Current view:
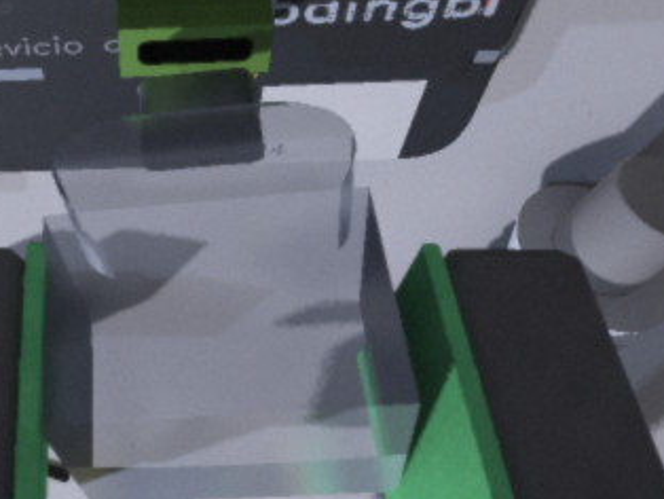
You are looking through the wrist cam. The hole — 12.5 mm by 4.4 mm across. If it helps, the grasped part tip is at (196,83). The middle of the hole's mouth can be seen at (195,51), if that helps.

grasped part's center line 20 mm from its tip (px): (212,256)
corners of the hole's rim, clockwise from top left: (137,41), (254,36), (251,61), (137,65)
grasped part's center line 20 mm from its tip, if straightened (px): (213,258)
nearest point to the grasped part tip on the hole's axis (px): (197,72)
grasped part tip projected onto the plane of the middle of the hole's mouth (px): (194,62)
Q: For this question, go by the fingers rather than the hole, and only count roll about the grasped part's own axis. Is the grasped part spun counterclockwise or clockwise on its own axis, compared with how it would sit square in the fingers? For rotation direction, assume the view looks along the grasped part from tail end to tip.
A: counterclockwise
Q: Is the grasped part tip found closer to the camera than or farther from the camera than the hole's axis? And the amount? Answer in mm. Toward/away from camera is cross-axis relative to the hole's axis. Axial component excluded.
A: 1.9 mm farther
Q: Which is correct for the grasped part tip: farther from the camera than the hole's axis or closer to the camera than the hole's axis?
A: farther
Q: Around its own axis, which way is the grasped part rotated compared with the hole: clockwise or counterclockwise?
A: counterclockwise
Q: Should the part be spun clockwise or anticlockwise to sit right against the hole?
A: clockwise
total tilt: 1.2°
